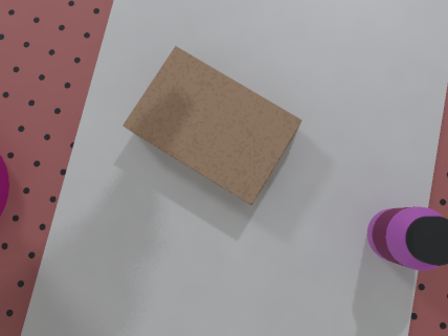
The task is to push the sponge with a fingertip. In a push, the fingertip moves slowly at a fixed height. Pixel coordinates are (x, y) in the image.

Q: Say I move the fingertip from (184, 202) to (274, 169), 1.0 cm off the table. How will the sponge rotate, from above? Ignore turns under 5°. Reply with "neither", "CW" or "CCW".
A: CCW

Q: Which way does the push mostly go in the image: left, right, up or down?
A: right
